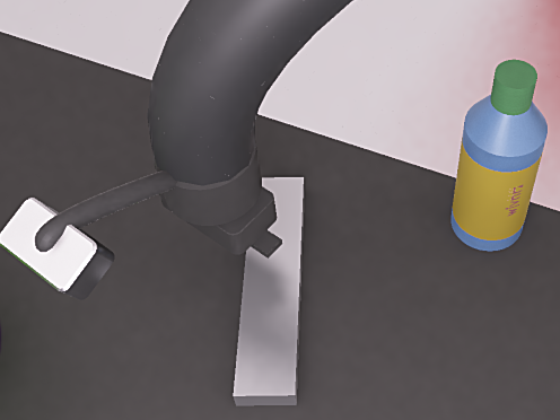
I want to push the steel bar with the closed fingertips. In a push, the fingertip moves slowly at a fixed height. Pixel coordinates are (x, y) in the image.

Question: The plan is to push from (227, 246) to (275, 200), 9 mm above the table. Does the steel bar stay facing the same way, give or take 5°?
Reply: No.
